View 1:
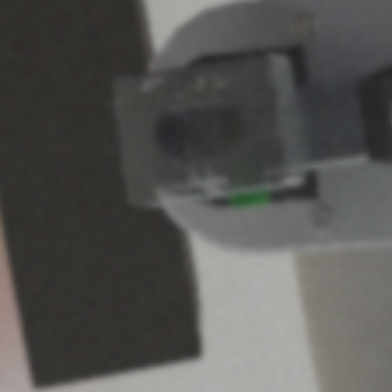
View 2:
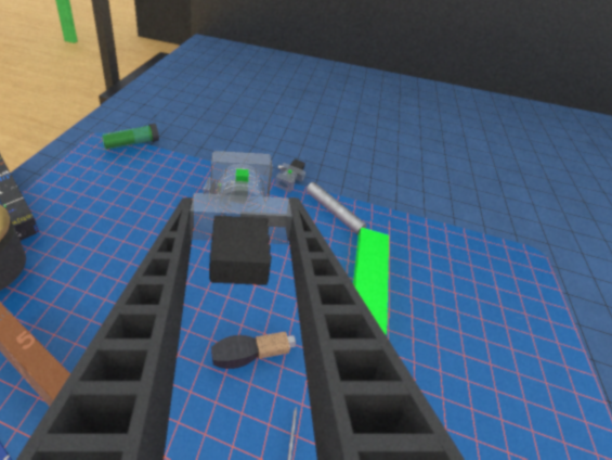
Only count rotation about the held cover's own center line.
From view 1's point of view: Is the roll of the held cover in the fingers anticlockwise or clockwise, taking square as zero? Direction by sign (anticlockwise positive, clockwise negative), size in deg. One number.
4
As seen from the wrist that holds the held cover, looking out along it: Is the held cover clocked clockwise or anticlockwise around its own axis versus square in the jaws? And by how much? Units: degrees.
4° clockwise
